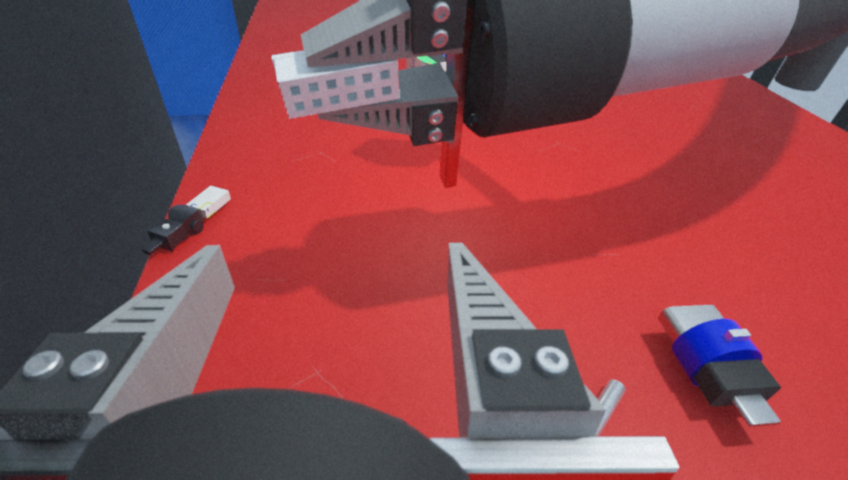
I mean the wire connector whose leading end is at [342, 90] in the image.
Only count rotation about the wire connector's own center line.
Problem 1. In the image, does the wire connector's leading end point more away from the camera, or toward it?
toward
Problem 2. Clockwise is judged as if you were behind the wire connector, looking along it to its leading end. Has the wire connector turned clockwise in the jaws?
yes
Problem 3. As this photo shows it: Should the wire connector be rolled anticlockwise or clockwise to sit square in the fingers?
clockwise
